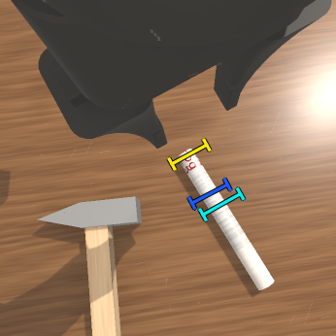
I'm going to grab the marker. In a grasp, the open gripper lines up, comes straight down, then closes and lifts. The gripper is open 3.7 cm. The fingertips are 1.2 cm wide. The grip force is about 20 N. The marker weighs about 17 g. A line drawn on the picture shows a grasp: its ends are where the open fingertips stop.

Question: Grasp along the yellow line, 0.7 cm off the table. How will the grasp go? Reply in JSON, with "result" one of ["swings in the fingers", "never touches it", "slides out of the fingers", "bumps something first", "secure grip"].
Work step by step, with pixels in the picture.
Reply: Open fingertips: (171, 164) and (206, 144)
Way in: clear.
The fingers overlap it by 0.9 cm from their tips.
Width at the pads: 1.5 cm
Once gripped, the pads press on it head-on.
Weight: about 17 g
Center of mass: (225, 218), 6.8 cm horizontally from the middle of where it's gripped
The pads can hold that.
Answer: {"result": "secure grip"}
